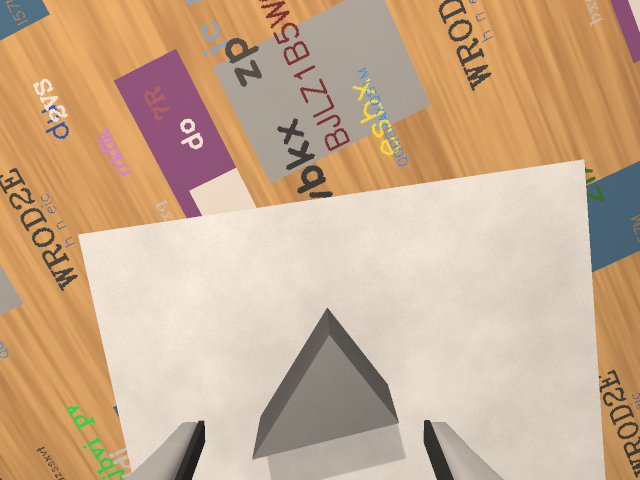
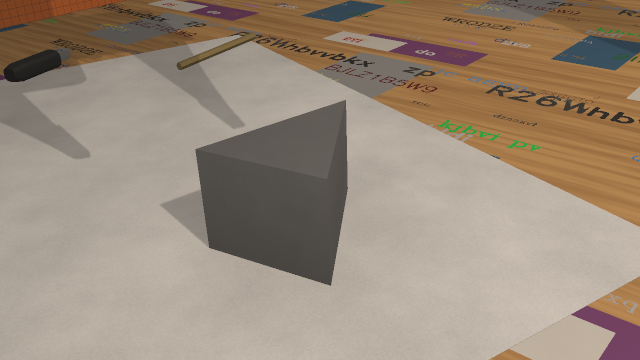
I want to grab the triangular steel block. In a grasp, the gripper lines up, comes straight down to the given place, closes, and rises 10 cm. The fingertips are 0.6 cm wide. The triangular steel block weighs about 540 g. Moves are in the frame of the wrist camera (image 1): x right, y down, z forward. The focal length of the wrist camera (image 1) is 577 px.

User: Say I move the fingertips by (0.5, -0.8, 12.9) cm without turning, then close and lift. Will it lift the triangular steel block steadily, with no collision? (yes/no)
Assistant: no
